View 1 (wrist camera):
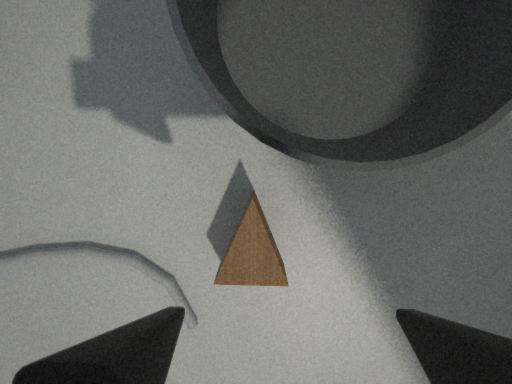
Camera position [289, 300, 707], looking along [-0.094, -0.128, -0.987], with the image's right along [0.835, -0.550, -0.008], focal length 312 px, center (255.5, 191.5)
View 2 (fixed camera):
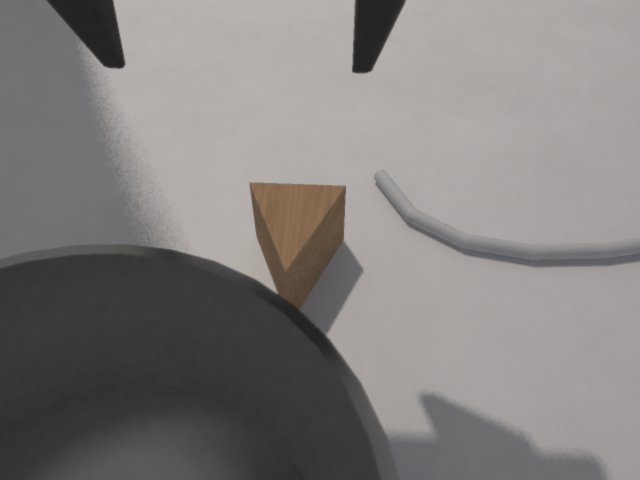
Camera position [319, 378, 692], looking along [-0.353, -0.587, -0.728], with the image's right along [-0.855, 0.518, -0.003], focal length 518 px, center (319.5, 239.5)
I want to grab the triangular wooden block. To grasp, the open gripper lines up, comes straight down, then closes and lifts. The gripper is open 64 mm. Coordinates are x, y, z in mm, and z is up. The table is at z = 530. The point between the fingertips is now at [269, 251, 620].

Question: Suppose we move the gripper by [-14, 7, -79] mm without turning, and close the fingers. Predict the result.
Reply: It's held firmly, and lifts cleanly.

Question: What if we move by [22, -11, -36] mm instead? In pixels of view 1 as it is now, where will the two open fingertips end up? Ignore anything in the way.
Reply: [263, 259] and [418, 260]

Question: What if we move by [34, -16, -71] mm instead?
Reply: [287, 229] and [409, 230]
